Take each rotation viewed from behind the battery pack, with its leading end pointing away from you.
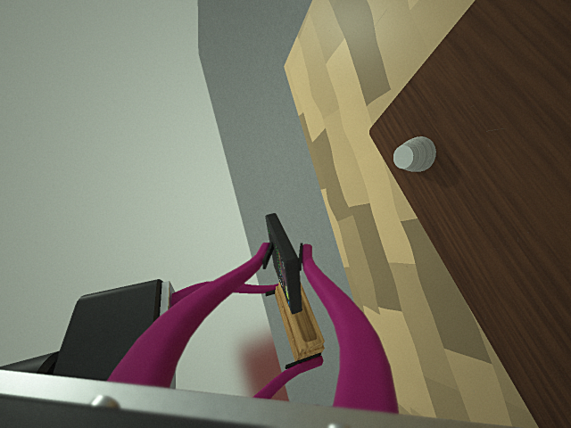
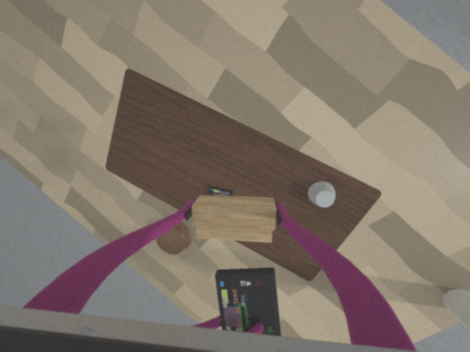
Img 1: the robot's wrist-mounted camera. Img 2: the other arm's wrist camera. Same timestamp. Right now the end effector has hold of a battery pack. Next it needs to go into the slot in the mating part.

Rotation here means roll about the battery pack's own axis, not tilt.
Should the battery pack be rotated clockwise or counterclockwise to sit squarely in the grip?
clockwise
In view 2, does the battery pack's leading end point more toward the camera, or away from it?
toward
